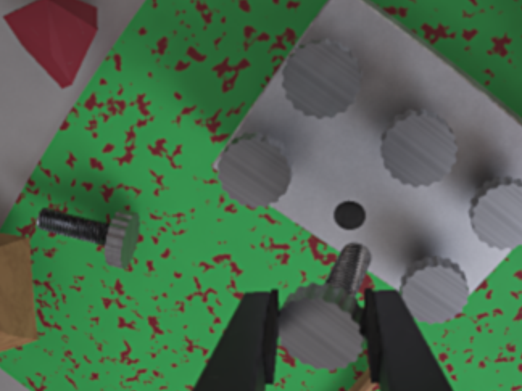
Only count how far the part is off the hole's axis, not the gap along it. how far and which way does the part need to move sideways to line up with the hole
2.3 mm left

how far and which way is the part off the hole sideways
2.3 mm right

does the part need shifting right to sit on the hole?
no

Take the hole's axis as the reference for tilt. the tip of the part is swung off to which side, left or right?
right

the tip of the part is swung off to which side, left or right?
right

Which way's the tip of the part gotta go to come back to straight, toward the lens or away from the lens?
Away
